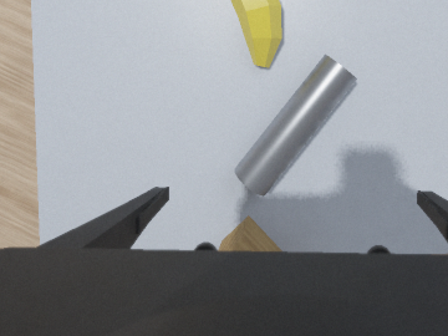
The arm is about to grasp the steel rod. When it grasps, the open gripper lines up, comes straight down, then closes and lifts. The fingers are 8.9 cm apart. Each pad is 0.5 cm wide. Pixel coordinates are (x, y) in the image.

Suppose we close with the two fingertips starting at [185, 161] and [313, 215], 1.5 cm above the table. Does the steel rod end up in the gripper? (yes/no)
no
